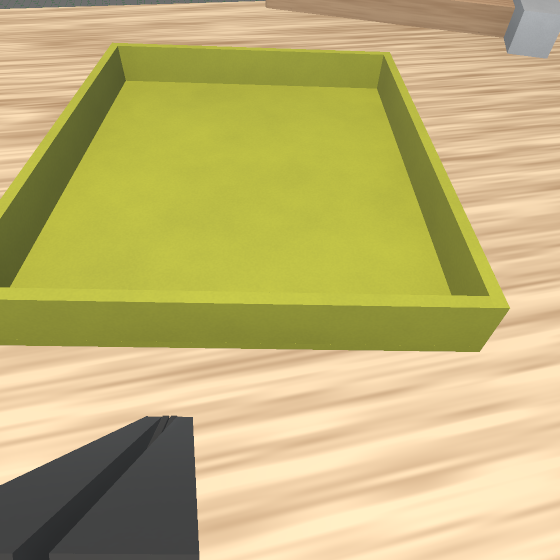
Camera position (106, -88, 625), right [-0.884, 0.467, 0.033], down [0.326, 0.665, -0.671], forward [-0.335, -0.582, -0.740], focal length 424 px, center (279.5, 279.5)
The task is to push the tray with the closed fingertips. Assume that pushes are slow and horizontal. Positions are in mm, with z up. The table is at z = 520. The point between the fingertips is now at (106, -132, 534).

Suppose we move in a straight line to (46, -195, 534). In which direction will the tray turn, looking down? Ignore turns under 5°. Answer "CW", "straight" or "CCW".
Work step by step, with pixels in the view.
The push goes from (170, 424) to (279, 194).
In the view, it goes mostly up.
The center of mass is at (244, 164). Projected to the push's height, it's at (243, 145).
The push's line passes right of the center of mass.
Pushing up, right of the center of mass, turns it counterclockwise.
Answer: CCW

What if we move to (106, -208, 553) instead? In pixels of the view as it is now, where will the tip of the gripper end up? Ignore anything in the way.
(77, 171)

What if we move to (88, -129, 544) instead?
(252, 379)
